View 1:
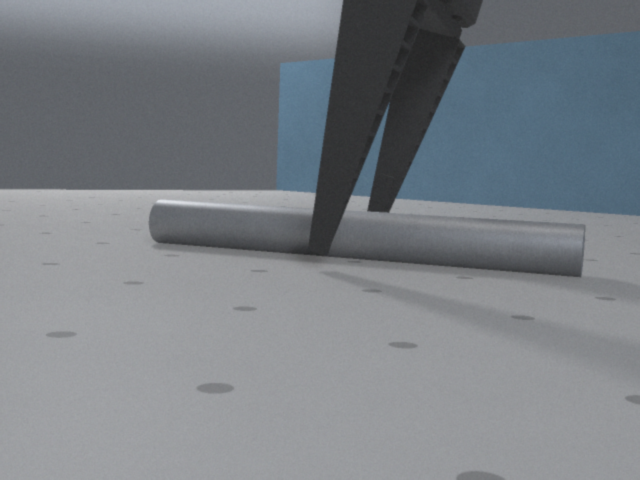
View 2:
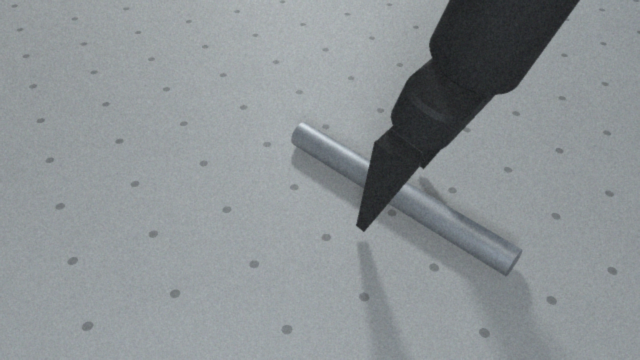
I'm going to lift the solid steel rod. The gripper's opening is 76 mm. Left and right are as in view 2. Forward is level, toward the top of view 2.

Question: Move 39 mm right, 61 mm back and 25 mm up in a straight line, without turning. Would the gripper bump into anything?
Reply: No
